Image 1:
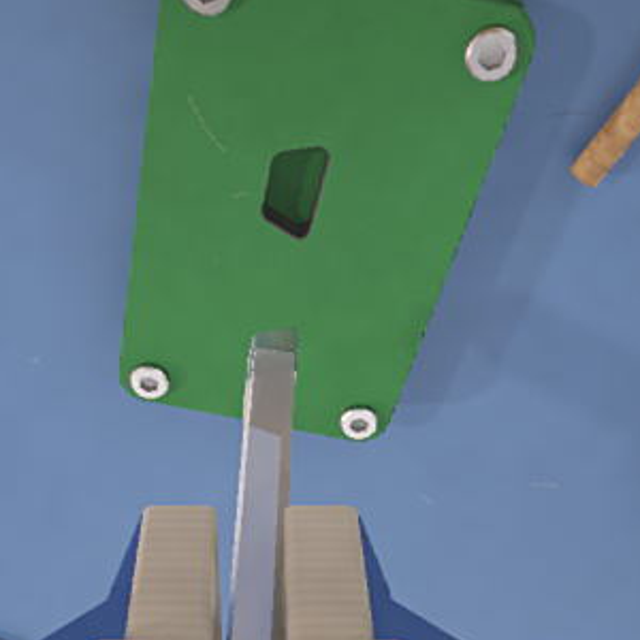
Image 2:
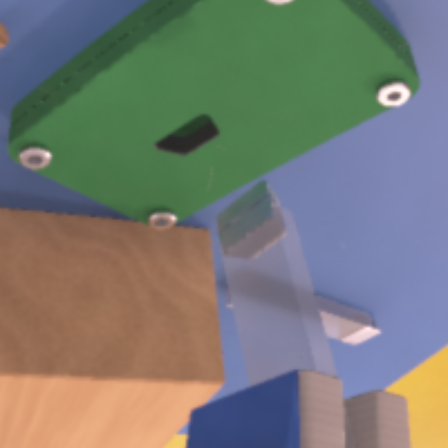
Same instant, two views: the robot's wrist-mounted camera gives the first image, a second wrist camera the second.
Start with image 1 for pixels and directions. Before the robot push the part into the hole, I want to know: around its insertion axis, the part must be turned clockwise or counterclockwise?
Clockwise
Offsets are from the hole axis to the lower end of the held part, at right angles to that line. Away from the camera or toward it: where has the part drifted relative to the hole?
Away from it
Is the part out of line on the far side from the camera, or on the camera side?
On the far side from the camera, 13 mm.
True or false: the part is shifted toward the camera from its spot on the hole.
False
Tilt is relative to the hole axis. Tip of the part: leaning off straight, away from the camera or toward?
Toward
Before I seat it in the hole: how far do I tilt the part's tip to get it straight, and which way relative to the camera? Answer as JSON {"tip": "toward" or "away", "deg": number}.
{"tip": "away", "deg": 8}
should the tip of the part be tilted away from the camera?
yes
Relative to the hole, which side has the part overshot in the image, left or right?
Left
